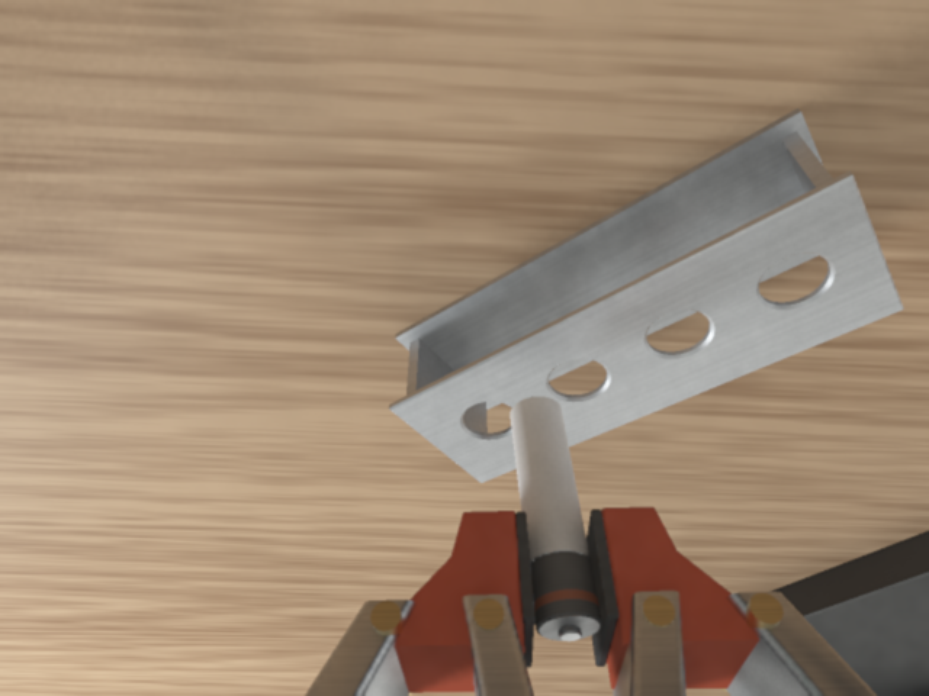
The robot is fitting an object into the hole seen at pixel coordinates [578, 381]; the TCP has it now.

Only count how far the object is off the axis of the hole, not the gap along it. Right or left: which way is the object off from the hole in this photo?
It's off to the left.

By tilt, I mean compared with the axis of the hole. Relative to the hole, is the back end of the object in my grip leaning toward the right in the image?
Yes

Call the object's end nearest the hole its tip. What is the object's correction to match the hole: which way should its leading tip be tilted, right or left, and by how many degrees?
Right, 2 degrees

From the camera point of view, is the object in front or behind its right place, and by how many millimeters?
In front, 5.7 mm
